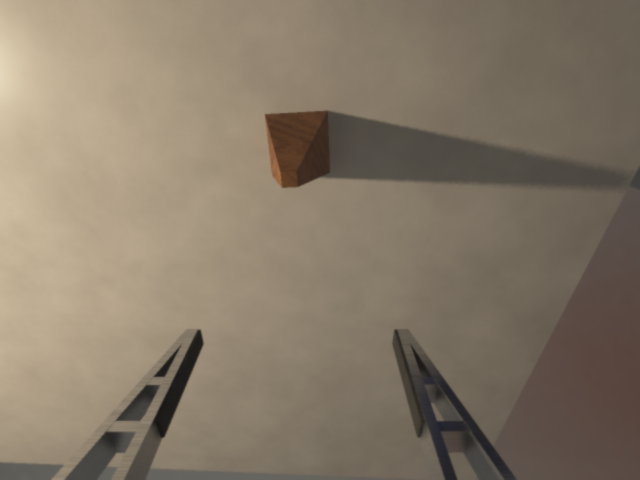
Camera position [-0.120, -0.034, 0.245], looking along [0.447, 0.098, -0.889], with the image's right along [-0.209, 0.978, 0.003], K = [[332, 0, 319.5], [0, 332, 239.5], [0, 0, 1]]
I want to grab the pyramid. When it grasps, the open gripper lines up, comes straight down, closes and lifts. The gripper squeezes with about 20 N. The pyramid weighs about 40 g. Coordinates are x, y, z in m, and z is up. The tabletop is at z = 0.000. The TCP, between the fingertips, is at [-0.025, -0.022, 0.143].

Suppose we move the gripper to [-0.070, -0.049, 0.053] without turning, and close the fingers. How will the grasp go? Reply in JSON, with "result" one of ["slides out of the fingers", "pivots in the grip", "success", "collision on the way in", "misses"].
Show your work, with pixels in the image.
Open fingertips: [207, 158] and [341, 158]
Their height above the table: 0.053 m
Way in: clear.
The fingers overlap it by 0.033 m from their tips.
Width at the pads: 0.021 m
Once gripped, the pads press on it about 10° from head-on.
Weight: about 40 g
Center of mass: [296, 152], 0.003 m horizontally from the middle of where it's gripped
The pads can hold that.
Answer: {"result": "success"}
